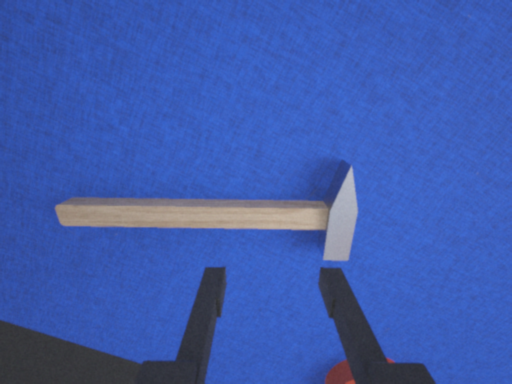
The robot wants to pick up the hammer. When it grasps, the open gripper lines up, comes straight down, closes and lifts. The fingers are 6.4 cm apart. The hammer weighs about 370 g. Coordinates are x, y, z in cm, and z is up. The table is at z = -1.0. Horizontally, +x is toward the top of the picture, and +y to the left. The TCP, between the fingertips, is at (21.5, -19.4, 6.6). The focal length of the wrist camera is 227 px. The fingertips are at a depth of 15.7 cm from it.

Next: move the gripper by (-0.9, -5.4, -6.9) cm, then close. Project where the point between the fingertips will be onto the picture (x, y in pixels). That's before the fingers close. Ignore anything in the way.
(322, 233)

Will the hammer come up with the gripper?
Yes
